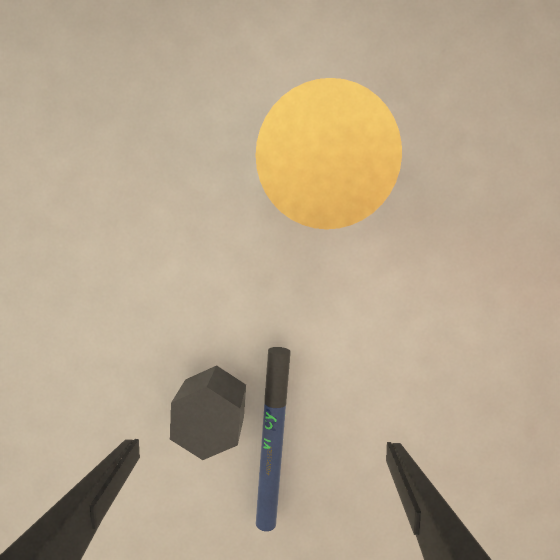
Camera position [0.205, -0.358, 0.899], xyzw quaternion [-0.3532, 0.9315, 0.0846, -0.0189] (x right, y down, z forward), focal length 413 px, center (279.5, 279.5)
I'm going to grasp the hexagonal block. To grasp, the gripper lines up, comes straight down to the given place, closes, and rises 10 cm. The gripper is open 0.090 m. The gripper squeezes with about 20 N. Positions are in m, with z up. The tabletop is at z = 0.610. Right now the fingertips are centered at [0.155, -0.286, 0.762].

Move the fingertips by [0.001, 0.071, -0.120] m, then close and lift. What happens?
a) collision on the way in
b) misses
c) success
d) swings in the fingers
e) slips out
c

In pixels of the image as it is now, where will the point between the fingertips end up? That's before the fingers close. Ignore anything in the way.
[204, 418]
